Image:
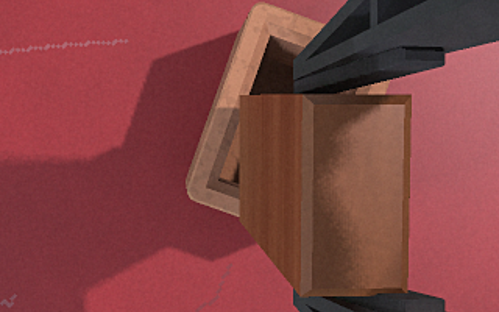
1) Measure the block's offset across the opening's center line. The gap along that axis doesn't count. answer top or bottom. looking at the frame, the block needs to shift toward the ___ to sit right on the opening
top
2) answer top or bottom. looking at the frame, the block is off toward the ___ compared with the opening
bottom
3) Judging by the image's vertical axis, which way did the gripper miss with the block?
Down
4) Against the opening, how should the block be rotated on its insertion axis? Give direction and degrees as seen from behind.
Clockwise 20°
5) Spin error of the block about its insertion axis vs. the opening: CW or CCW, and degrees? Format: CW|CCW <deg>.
CCW 20
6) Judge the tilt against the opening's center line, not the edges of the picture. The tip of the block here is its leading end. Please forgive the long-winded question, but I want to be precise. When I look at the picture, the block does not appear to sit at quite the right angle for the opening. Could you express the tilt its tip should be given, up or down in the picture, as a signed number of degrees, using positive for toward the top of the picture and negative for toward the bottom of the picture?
-3°
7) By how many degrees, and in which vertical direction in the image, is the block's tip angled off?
3° up
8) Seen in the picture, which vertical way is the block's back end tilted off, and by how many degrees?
Down, 3°
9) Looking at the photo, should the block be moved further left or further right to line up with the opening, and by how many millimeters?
Further right, 3.9 mm
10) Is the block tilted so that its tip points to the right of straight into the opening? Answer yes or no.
no
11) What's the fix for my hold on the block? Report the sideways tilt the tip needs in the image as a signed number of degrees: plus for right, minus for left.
2°
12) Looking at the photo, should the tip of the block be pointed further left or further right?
It should be pointed further right.
